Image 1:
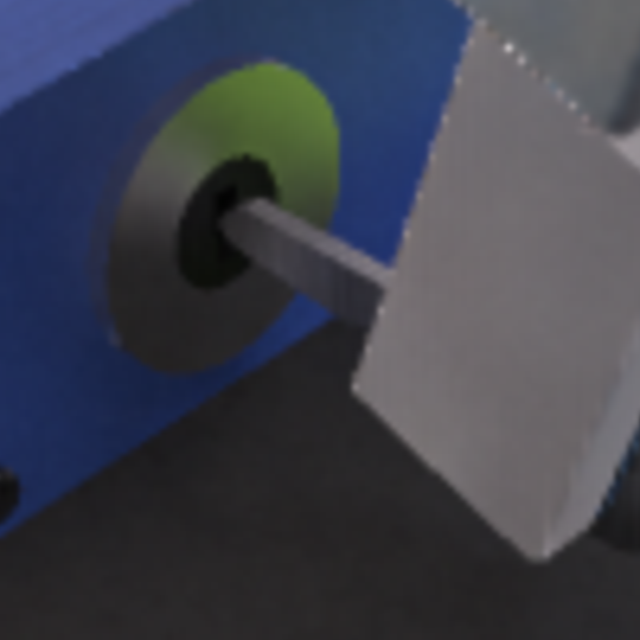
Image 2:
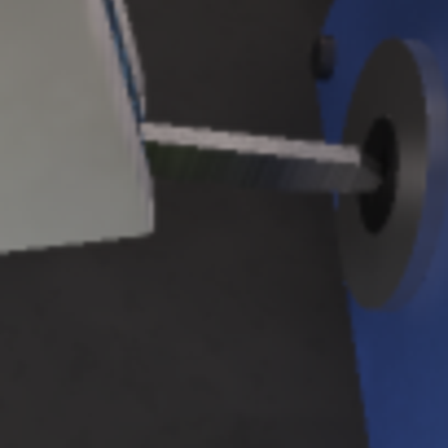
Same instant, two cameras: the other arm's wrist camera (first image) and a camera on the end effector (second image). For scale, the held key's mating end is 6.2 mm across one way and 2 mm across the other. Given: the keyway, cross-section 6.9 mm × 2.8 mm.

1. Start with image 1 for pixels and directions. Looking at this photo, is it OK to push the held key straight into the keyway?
Yes. It's lined up and straight, so slide it straight in.
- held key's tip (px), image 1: x=230, y=220
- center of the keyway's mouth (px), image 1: x=226, y=223
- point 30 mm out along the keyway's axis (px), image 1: x=486, y=366
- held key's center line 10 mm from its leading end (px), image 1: x=313, y=266
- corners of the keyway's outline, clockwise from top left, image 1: x=212, y=196, x=235, y=181, x=241, y=249, x=218, y=263
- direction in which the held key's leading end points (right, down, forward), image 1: [-0.72, -0.49, 0.49]
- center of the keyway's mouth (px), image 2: x=378, y=175
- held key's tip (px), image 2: x=377, y=177
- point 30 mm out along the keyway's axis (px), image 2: x=85, y=146
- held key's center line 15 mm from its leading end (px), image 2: x=236, y=162
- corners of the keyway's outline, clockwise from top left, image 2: x=386, y=144, x=390, y=166, x=369, y=206, x=366, y=184
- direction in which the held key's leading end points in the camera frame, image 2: [0.93, 0.03, 0.37]
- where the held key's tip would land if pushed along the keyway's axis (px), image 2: x=379, y=177
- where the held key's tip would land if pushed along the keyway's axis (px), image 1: x=229, y=219
